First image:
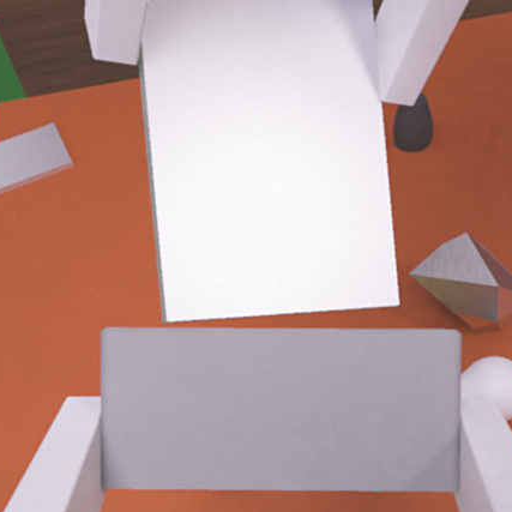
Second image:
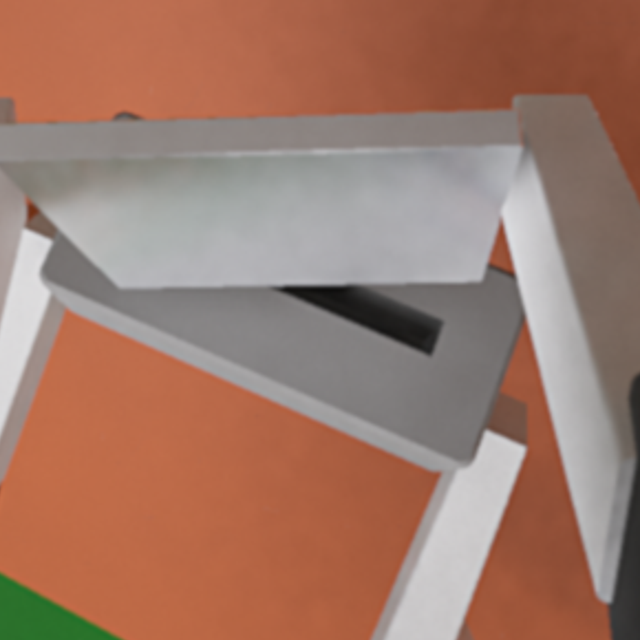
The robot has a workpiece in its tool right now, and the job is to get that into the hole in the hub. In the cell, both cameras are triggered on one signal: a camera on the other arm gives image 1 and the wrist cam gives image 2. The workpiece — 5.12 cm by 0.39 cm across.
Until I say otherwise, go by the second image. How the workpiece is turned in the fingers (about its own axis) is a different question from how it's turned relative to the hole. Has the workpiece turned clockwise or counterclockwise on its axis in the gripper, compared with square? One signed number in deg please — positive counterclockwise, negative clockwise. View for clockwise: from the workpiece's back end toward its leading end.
0
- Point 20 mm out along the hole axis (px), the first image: [264, 231]
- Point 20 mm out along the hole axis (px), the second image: [267, 242]
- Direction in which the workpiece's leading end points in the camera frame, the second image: [0.09, 0.37, 0.92]
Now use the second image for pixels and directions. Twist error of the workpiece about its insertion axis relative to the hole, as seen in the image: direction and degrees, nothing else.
counterclockwise 23°
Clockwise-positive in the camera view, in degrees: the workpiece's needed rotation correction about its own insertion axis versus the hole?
23°
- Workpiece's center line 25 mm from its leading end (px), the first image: [275, 192]
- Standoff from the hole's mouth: 3 mm
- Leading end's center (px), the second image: [298, 271]
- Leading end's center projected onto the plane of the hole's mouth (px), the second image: [297, 274]
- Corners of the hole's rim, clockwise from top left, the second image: [110, 177], [445, 321], [431, 357], [94, 211]
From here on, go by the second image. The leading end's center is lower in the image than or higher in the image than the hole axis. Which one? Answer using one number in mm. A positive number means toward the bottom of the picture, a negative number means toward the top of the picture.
1
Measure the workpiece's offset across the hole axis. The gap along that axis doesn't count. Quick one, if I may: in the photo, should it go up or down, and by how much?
Up, 1 mm
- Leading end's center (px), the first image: [286, 314]
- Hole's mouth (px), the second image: [267, 265]
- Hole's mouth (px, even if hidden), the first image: [264, 329]
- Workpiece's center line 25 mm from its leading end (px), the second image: [285, 233]
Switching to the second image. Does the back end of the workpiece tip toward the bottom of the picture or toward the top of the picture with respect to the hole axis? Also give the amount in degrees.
3° up
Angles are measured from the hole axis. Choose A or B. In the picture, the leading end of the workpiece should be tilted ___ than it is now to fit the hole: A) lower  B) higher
B
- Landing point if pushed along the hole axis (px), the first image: [286, 329]
